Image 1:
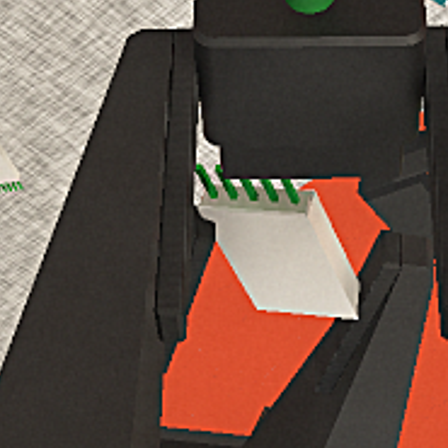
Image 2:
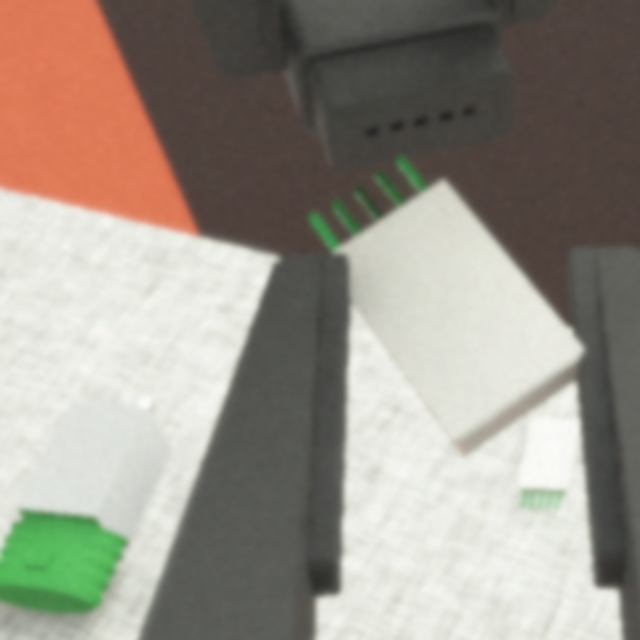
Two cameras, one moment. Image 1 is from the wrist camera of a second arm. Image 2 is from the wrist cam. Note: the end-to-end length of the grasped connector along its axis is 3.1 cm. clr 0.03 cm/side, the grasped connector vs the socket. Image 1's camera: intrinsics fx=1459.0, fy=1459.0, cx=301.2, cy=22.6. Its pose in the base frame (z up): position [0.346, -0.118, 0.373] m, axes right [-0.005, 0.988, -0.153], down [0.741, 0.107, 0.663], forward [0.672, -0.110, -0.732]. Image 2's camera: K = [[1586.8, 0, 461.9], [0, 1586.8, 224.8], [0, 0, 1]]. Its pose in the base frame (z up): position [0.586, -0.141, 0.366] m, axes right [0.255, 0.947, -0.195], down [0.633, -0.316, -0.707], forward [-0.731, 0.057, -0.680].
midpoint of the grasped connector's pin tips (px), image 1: (238, 168)
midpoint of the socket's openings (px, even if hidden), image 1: (311, 144)
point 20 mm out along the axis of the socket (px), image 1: (312, 245)
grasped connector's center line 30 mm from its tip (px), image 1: (310, 301)
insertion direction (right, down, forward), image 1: [-0.01, -0.66, -0.75]
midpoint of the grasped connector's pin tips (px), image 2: (356, 188)
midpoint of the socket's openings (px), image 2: (421, 122)
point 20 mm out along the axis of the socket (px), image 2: (477, 267)
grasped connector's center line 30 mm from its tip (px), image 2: (521, 402)
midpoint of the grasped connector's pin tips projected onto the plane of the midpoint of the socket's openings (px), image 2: (343, 147)
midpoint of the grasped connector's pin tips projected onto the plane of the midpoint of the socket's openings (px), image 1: (236, 136)
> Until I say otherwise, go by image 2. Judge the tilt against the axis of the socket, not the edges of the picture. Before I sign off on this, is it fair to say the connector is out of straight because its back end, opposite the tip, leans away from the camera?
Yes
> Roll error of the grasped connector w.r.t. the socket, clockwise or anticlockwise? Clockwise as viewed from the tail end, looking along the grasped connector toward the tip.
anticlockwise
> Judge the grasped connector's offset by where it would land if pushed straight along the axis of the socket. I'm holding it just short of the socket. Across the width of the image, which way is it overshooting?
To the left.
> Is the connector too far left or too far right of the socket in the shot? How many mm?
Left, 8.2 mm
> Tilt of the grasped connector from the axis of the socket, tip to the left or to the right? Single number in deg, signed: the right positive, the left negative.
-15
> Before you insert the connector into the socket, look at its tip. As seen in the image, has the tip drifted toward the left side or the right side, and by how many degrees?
The left side, 15 degrees
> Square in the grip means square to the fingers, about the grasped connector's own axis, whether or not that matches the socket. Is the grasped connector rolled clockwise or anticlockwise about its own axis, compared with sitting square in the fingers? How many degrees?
anticlockwise, 15°
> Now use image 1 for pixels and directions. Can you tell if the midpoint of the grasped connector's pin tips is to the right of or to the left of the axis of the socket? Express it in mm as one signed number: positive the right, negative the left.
-8.1
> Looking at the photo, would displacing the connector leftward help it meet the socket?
No
